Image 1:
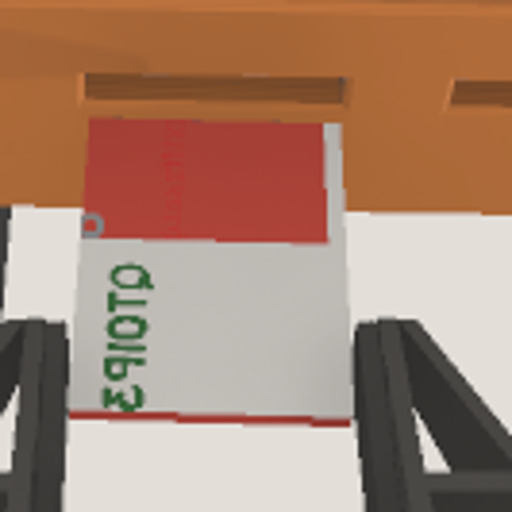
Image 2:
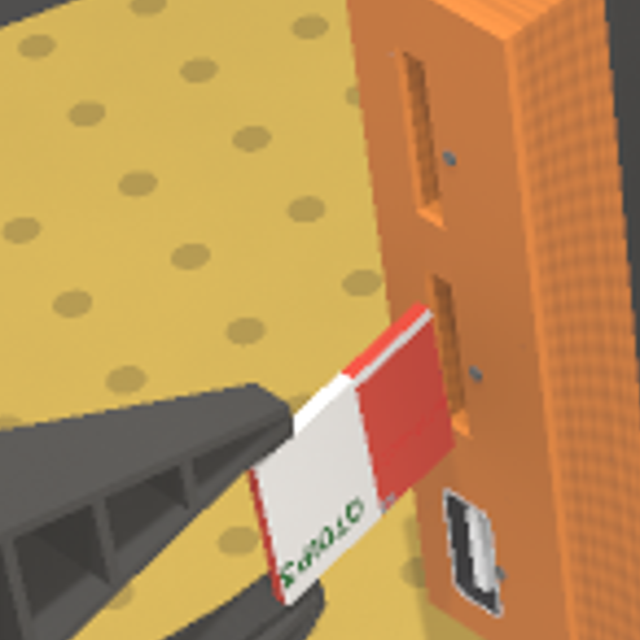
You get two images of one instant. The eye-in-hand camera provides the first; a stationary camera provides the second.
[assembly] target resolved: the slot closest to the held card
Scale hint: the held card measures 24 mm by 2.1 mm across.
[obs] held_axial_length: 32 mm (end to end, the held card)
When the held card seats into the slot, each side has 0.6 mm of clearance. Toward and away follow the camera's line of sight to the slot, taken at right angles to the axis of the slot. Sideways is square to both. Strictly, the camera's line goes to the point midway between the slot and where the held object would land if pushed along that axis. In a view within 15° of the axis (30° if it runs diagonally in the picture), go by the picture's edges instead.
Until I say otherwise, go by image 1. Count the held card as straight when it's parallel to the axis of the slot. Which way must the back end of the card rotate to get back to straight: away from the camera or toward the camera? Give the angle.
Toward the camera, 5.2°
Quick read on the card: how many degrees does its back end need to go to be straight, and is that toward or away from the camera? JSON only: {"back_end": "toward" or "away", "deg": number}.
{"back_end": "toward", "deg": 5.2}
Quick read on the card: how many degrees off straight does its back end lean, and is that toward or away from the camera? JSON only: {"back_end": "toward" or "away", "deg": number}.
{"back_end": "away", "deg": 5.2}
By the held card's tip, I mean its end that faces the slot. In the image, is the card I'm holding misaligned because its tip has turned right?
Yes
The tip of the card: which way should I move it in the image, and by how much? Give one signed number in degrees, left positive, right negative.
2.2°
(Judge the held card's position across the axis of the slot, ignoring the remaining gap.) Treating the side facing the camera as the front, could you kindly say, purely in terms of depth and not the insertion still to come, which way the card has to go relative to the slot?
Toward the front
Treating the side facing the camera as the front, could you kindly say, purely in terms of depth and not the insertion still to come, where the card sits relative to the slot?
Behind it
